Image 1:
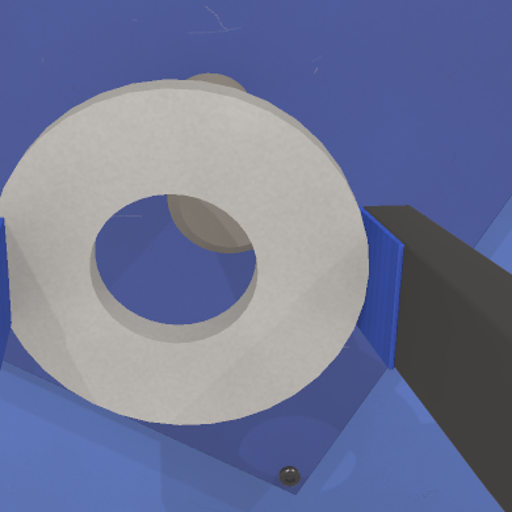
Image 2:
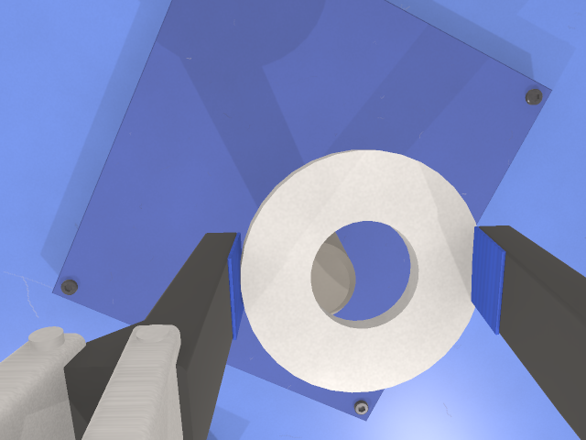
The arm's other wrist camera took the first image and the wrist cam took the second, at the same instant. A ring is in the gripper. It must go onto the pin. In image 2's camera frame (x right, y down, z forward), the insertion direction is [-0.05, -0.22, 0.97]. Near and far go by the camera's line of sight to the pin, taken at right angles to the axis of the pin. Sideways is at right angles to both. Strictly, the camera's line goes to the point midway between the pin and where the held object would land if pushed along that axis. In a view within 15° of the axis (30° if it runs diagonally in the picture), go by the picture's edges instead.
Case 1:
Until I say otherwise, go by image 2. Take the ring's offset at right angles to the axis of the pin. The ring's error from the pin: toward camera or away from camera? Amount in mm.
Toward camera, 3 mm.

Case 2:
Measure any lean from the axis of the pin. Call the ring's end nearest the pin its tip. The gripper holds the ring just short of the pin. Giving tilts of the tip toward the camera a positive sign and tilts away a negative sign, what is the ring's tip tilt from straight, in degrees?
-2°

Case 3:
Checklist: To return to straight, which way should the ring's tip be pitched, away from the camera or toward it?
The tip should be pitched 2° toward the camera.

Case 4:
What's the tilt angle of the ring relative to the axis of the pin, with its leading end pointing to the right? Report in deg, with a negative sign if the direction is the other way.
-6

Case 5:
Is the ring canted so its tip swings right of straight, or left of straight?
Left

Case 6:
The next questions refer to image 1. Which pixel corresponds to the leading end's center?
(174, 255)

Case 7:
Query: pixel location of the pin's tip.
(231, 198)

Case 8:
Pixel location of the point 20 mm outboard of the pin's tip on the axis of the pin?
(244, 242)

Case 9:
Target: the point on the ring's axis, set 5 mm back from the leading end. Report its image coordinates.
(172, 269)

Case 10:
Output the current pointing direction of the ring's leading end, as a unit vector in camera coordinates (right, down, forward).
[0.16, -0.38, 0.91]

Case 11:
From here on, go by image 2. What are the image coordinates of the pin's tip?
(316, 283)

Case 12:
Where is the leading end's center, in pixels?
(359, 269)

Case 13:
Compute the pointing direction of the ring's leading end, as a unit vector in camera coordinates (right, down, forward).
[-0.13, -0.16, 0.98]

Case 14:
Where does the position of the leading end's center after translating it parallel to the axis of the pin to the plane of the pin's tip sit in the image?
(353, 258)

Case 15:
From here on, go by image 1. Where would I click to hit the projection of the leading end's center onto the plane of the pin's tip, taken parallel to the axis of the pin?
(172, 234)

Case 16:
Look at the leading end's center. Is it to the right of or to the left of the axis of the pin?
left

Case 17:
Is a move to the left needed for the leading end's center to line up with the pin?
no

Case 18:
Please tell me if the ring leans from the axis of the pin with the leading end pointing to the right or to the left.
right

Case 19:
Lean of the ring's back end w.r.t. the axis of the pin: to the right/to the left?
left
